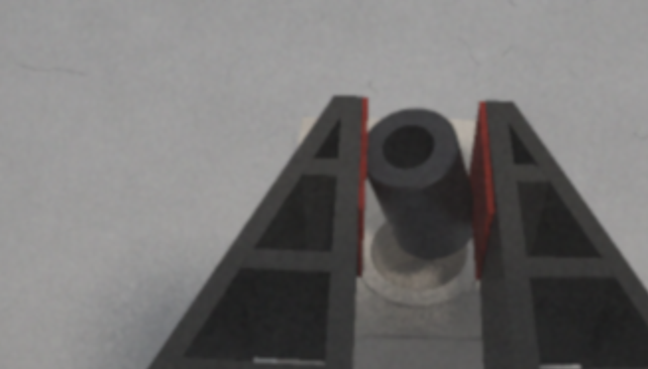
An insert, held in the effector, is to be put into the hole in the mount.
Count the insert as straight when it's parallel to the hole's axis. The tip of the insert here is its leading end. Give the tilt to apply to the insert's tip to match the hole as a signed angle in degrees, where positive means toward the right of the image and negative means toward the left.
-10.3°

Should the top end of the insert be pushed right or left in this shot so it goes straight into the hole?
Right.

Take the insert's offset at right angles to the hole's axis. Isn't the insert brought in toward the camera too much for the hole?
Yes

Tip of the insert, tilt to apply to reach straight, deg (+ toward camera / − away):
6.2°

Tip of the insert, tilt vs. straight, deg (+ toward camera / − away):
-6.2°

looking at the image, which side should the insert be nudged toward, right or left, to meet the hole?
left

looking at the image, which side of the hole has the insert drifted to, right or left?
right

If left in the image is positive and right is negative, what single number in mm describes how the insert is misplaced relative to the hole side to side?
-2.6 mm
